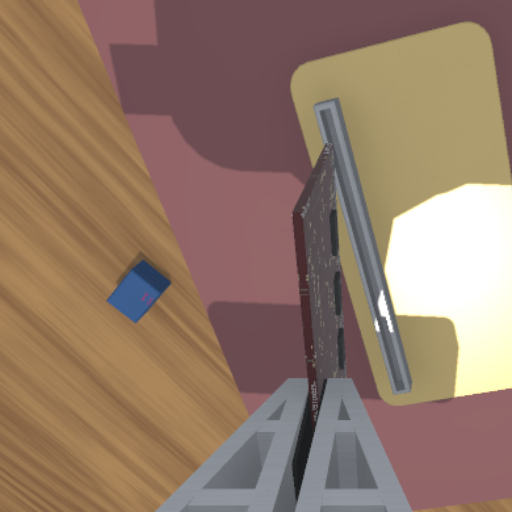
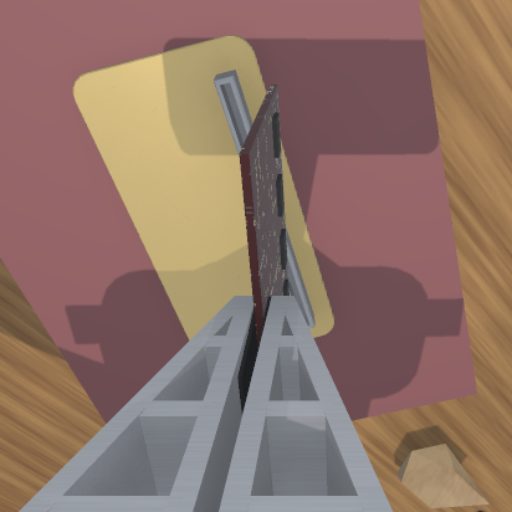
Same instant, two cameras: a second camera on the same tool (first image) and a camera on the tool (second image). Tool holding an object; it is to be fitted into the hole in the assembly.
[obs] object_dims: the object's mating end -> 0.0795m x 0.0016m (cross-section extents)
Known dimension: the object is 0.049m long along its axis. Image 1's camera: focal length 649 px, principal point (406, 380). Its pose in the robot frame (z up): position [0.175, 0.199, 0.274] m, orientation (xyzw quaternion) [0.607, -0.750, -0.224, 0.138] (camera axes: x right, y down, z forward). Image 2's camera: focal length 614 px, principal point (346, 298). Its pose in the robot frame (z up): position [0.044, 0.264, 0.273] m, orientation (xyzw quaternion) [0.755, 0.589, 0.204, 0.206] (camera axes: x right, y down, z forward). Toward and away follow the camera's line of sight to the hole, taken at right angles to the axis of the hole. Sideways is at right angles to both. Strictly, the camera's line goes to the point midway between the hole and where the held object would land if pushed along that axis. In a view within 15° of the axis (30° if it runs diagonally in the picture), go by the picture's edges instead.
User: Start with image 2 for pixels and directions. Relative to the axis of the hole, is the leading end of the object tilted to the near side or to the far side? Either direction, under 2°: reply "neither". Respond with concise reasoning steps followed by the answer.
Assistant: Leading end at (283, 240)
20 mm back along its center line: (276, 278)
If it were straight, that would be at (281, 280)
The difference has a component of 1.5 px to the near side
At about 3.6 px/mm, that's 1.5 / 3.6 = 0.4 mm
Its tail end leans asin(0.4 / 20) = 1° that way, so its leading end points to the far side
=> neither
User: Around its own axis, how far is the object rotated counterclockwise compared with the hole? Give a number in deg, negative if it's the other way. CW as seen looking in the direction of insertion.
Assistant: -13
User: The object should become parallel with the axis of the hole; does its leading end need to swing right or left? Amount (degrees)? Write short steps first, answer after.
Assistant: Leading end at (283, 240)
20 mm back along its center line: (276, 278)
If it were straight, that would be at (281, 280)
The difference has a component of 5.8 px left
At about 4.26 px/mm, that's 5.8 / 4.26 = 1.4 mm
Its tail end leans asin(1.4 / 20) = 4° that way, so its leading end points right
=> left, 4°
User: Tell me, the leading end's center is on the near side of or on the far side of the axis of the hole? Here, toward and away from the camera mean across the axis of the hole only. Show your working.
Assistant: Image 2: leading end at (283, 240), hole at (270, 220)
Image 1: leading end at (339, 310), hole at (367, 265)
Let g be the gap along the axis, d the offset away from image 2's camera, and s the offset to the right in image 2
s ≈ 4.0 mm
In image 2 it looks 4.8 mm out along the axis: 0.44 g + 0.9 d - 0.02 s = 4.8
In image 1 it looks 12.7 mm out along the axis: 0.37 g - 0.91 d + 0.2 s = 12.7
Solving: g = 20.7 mm, d = -4.7 mm
=> near side
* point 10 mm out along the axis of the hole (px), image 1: (362, 278)
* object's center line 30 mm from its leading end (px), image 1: (327, 373)
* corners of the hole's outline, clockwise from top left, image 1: (320, 113), (331, 111), (404, 387), (396, 389)
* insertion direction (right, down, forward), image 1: [0.07, -0.50, 0.86]
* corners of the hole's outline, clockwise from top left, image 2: (220, 87), (230, 85), (309, 324), (301, 325)
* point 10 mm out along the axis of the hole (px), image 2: (269, 236)
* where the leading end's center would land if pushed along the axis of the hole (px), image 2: (284, 206)
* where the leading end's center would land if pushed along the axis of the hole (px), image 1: (351, 279)
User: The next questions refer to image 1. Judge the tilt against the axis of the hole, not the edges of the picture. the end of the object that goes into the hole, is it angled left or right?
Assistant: left
